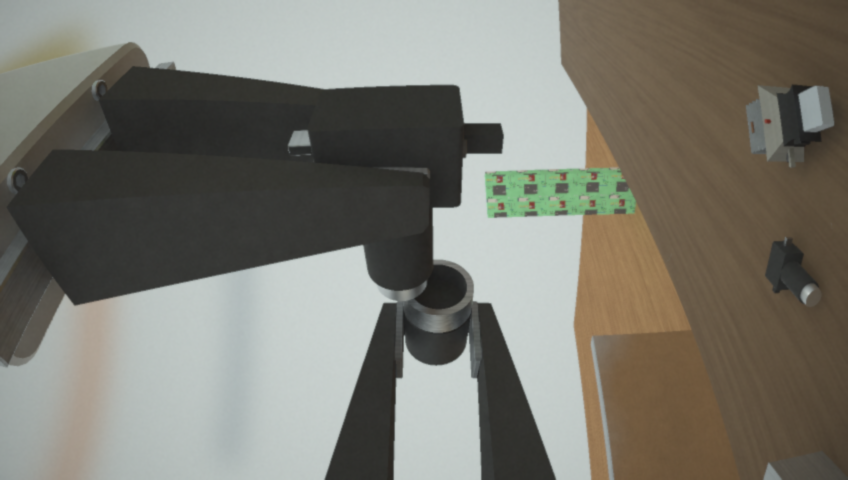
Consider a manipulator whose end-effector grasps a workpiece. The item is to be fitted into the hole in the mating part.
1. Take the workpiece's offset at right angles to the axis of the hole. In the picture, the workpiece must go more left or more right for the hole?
More right
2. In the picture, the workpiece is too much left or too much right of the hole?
Too much left
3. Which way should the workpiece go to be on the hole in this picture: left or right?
right
